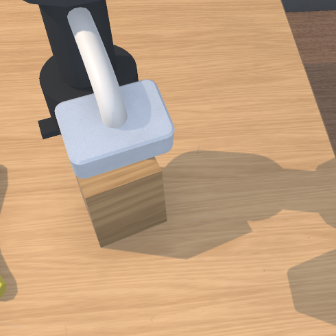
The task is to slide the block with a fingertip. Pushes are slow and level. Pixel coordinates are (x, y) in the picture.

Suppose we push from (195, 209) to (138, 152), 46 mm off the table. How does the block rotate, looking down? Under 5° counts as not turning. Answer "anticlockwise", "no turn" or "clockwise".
anticlockwise
